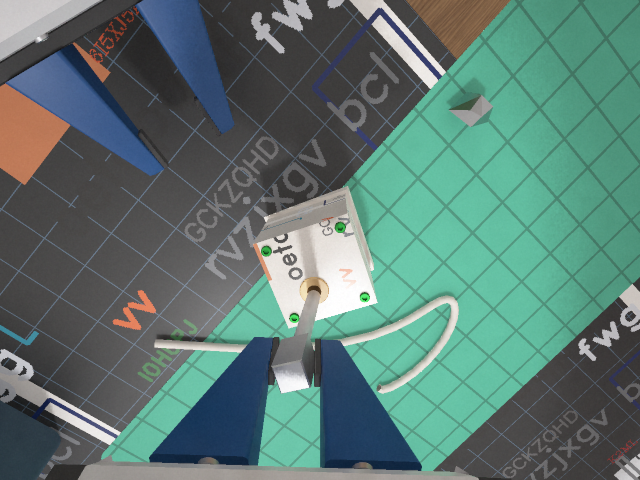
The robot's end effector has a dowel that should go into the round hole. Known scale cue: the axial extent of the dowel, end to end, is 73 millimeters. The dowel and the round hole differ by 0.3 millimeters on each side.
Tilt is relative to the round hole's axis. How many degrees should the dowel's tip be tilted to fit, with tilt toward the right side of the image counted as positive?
-4°

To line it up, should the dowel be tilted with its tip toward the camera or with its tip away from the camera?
Tilt it 5° with its tip toward the camera.

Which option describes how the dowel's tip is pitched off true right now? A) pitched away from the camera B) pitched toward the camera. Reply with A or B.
A

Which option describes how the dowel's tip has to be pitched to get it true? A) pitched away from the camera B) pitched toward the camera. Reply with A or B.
B
